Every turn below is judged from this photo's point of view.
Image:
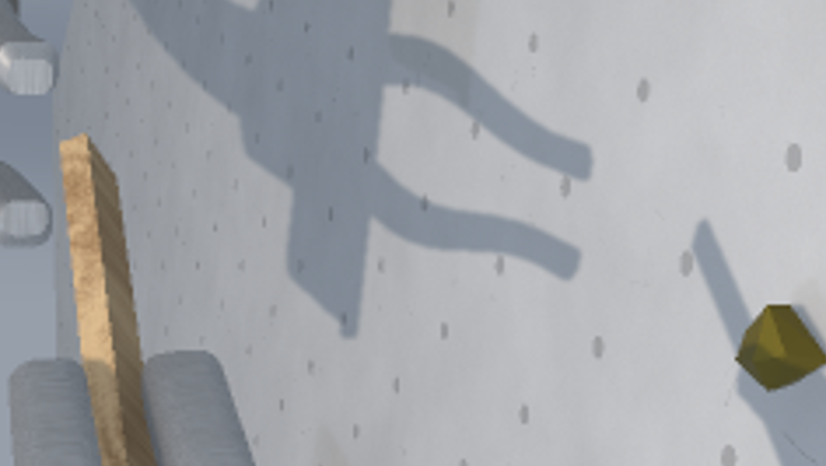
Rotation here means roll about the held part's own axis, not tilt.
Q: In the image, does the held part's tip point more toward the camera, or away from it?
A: Away
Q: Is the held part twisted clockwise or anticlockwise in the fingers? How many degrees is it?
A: Anticlockwise, 26 degrees
